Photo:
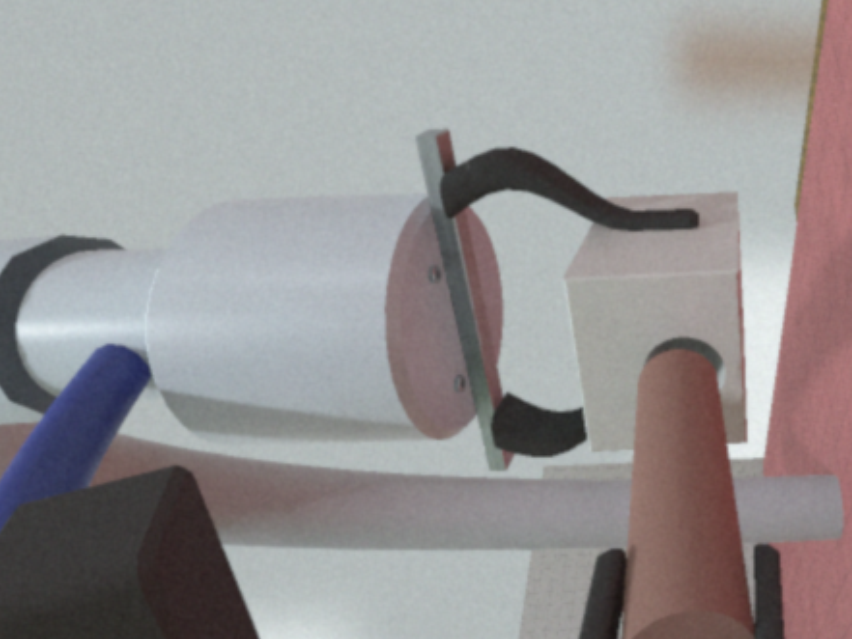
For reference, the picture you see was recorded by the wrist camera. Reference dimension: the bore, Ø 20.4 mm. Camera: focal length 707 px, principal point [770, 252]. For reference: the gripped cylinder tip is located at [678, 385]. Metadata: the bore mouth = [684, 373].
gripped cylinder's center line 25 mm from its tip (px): [681, 449]
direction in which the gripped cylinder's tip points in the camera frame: [-0.14, -0.33, 0.93]
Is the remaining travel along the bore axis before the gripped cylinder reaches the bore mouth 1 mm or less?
no
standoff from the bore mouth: 11 mm
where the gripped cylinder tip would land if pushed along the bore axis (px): [681, 359]
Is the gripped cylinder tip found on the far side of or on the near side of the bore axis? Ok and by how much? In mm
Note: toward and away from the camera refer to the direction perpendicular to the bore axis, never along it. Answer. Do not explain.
4 mm to the near side
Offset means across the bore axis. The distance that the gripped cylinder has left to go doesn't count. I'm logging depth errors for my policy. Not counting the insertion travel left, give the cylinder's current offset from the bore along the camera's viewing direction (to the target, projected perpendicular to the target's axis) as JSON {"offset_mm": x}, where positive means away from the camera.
{"offset_mm": -4}
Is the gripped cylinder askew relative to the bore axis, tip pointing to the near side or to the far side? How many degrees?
3° to the far side
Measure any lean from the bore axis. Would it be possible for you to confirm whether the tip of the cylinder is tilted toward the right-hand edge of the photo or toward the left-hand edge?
It is tilted toward the left-hand edge.
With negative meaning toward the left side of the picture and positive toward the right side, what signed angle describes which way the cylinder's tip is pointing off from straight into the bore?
-5°
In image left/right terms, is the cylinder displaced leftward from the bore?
Yes
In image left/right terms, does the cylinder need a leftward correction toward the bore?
No
